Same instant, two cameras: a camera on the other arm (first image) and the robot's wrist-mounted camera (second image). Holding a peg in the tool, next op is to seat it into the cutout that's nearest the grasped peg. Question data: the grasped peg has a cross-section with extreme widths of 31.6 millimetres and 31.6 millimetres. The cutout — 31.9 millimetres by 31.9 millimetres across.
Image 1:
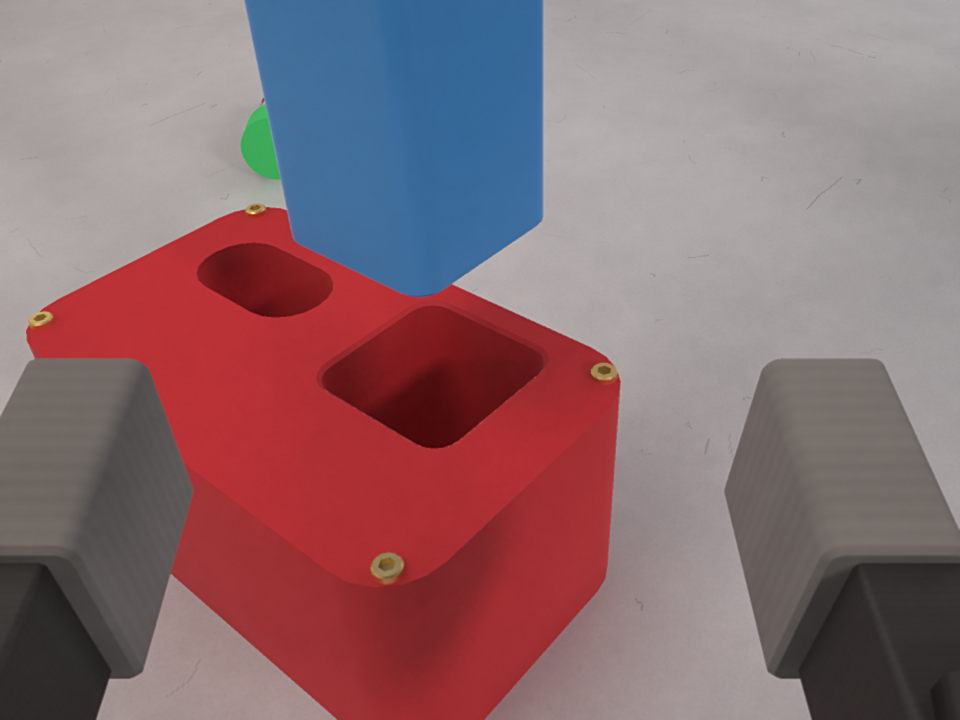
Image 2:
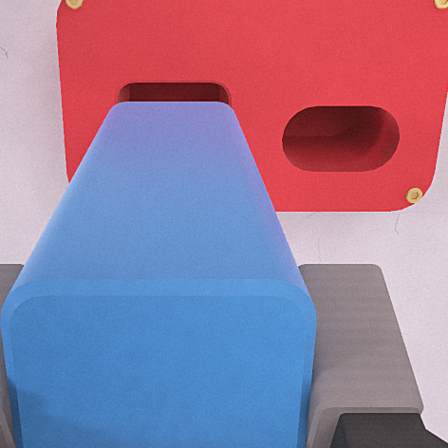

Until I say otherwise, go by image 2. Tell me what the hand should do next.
It's lined up and straight, so guide it straight in.
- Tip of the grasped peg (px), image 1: (419, 230)
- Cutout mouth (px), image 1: (432, 366)
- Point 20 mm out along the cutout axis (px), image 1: (423, 275)
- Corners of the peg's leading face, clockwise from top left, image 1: (291, 240), (416, 171), (545, 220), (422, 303)
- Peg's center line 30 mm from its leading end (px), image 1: (400, 46)
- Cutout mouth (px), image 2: (173, 139)
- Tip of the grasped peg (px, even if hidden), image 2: (171, 165)
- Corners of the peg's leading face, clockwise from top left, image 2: (111, 105), (232, 105), (228, 220), (115, 220)
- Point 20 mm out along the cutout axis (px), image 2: (172, 156)
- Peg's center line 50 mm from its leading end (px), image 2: (168, 236)
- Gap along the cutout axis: 28.8 mm
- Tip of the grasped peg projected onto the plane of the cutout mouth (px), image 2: (173, 139)
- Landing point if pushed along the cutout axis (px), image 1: (432, 366)
